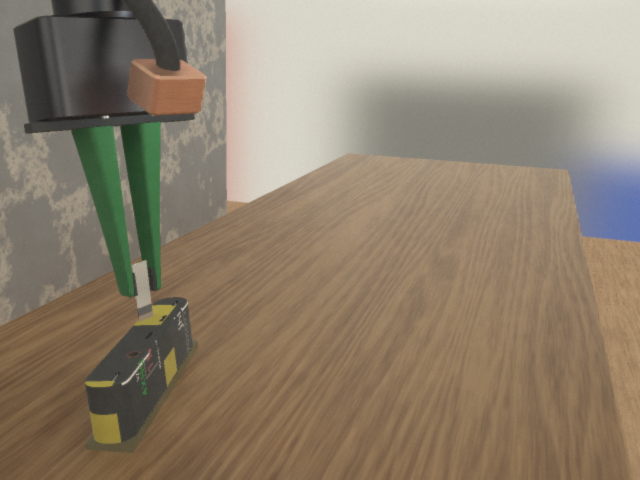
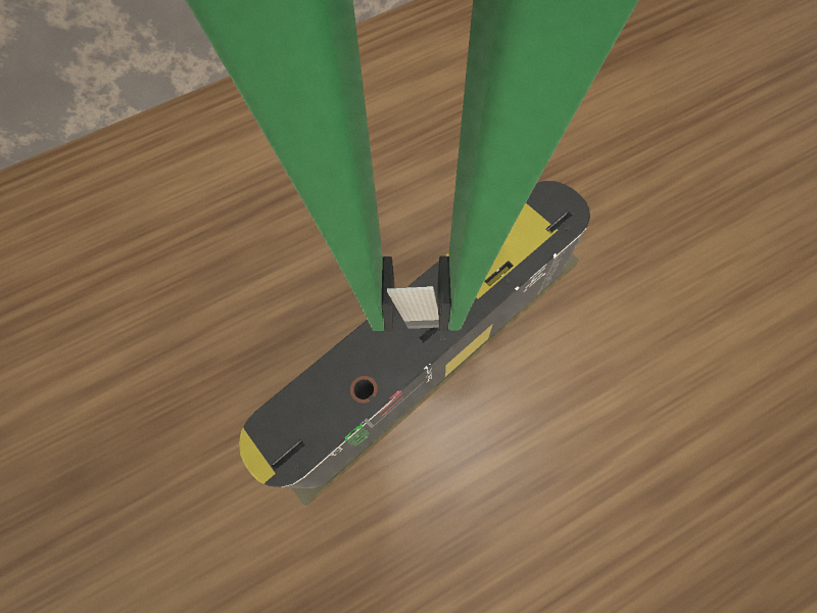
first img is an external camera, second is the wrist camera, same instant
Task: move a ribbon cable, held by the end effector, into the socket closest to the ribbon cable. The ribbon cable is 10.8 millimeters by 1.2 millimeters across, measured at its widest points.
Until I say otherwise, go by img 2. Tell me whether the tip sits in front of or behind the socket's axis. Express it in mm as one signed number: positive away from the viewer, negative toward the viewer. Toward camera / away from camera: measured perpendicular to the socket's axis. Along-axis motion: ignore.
-4
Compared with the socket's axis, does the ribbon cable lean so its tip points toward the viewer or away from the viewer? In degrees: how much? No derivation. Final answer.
Away, 7.3 degrees
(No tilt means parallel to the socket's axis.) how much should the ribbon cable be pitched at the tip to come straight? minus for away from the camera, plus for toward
+7.3°
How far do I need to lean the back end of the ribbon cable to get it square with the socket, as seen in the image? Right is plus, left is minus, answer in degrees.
3.5°
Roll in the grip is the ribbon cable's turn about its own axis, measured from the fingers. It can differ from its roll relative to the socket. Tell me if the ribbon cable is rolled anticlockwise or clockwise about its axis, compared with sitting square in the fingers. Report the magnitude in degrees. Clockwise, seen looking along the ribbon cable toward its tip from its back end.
Anticlockwise, 0.6 degrees
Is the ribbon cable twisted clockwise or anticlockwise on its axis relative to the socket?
Clockwise
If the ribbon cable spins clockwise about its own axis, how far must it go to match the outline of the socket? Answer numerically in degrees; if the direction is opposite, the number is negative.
-40.7
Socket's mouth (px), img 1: [149, 335]
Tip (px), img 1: [145, 318]
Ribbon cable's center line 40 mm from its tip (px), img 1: [139, 266]
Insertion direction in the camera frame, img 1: [0.06, 0.96, 0.26]
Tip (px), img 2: [425, 326]
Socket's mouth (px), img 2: [434, 329]
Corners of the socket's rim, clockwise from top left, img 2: [419, 337], [444, 316], [448, 320], [423, 342]
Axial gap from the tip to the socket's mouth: 14 mm
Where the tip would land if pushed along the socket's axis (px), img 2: [426, 339]
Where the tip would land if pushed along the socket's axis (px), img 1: [148, 337]
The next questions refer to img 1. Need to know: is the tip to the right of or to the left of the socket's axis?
Left
